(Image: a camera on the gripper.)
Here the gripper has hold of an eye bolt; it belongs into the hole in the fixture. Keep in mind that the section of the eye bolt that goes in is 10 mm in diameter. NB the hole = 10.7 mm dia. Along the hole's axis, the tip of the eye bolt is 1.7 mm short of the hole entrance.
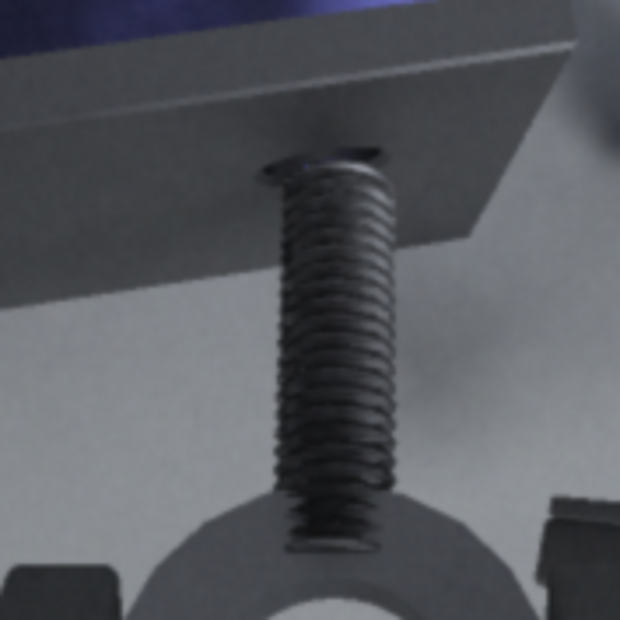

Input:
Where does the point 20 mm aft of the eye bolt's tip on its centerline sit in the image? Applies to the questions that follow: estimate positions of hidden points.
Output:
(335, 397)

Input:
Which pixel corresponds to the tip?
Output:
(338, 187)

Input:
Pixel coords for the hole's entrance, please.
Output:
(323, 167)

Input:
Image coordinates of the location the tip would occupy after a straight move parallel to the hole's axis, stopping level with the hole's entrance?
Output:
(335, 168)

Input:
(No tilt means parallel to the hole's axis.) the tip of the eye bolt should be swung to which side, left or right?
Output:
left

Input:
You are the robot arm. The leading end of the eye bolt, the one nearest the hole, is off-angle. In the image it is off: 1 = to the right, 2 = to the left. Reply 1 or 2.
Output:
1

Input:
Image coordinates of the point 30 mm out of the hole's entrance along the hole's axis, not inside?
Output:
(380, 511)

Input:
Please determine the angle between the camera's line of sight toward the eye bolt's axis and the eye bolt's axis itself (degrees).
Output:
58

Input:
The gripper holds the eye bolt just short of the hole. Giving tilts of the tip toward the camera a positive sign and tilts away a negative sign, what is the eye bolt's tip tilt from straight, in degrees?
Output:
-19°

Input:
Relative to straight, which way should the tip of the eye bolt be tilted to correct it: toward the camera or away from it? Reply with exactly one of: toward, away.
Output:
toward

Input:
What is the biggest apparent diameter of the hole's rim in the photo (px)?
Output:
123

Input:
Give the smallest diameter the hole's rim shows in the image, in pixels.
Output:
30

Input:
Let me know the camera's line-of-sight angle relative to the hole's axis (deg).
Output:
76
